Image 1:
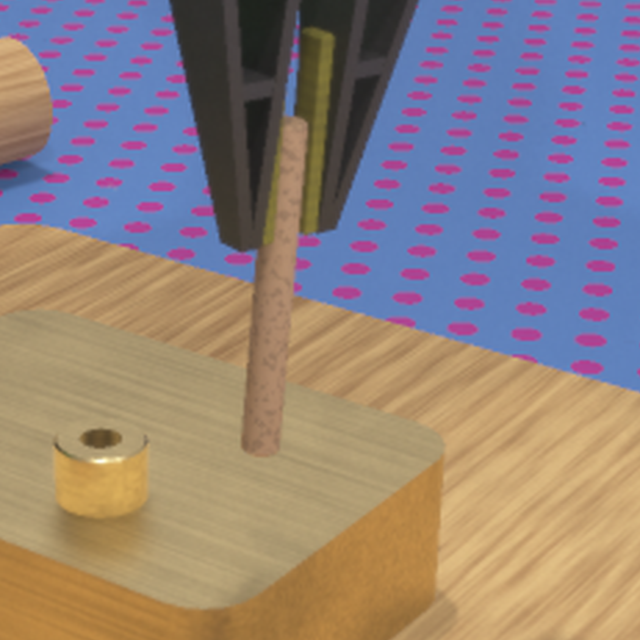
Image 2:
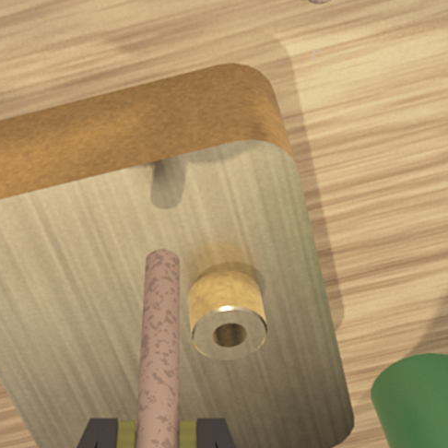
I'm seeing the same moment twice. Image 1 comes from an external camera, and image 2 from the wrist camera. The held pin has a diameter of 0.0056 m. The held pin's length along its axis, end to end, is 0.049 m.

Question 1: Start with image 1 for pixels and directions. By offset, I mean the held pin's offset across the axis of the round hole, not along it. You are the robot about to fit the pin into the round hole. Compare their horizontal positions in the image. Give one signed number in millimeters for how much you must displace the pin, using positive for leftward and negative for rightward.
+23 mm
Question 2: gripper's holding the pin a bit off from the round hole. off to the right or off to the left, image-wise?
to the right
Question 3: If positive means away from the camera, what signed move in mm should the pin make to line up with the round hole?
+9 mm
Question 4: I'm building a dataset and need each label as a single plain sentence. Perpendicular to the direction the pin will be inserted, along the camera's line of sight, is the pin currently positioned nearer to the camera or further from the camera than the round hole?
It is positioned nearer to the camera.
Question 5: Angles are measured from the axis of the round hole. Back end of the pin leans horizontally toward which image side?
Right
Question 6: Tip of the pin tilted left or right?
Left
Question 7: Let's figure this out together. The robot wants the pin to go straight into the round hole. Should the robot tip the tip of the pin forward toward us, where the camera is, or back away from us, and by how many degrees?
Back away from us, 2.0 degrees.
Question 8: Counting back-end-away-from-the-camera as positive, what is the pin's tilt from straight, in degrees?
2.0 degrees
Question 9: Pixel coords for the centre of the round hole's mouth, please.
(100, 438)
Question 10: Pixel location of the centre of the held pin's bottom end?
(259, 450)
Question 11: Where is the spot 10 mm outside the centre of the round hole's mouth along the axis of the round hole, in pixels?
(100, 377)
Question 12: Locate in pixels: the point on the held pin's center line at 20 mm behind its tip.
(270, 321)
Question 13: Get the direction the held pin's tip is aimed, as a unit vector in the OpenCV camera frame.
[-0.05, 0.90, 0.43]
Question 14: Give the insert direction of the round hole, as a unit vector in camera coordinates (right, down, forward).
[0.01, 0.89, 0.46]
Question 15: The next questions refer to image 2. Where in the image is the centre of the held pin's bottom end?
(162, 259)
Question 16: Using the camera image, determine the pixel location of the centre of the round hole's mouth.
(229, 335)
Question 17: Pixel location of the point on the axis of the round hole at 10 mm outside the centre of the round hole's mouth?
(236, 379)
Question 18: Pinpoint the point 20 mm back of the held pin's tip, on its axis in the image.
(159, 354)
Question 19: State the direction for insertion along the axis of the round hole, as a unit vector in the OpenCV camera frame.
[-0.06, -0.53, 0.84]
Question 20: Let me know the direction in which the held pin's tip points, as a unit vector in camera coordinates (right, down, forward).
[0.00, -0.53, 0.85]
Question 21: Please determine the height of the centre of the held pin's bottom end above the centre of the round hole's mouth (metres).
0.003
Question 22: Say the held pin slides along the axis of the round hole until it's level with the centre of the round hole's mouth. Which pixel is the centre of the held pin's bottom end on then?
(161, 247)
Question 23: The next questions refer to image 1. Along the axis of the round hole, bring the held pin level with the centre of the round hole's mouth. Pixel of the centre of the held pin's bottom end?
(259, 468)
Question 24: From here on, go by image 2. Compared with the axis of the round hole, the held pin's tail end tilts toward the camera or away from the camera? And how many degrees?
0.8 deg toward
